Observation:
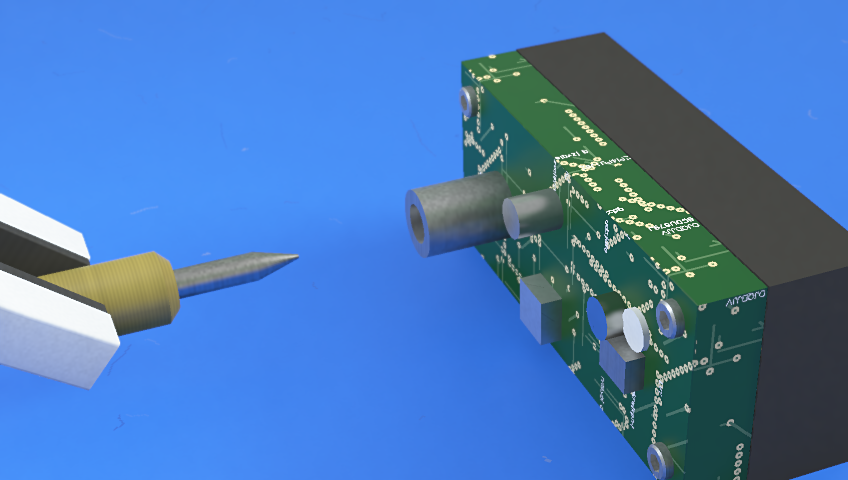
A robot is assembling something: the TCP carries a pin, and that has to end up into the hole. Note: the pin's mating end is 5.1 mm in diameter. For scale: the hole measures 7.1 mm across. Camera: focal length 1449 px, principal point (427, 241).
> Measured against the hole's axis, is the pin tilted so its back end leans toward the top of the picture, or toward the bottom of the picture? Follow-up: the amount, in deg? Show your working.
Tip at (298, 256)
30 mm back along its center line: (123, 296)
If it were straight, that would be at (123, 296)
The difference has a component of 0.1 px toward the bottom of the picture
At about 6.09 px/mm, that's 0.1 / 6.09 = 0.0 mm
Its back end leans asin(0.0 / 30) = 0° that way
Answer: 0°
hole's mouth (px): (417, 223)
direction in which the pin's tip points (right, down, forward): [0.93, -0.22, 0.29]
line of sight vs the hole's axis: 74°
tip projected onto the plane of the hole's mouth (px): (417, 228)
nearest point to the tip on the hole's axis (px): (297, 251)
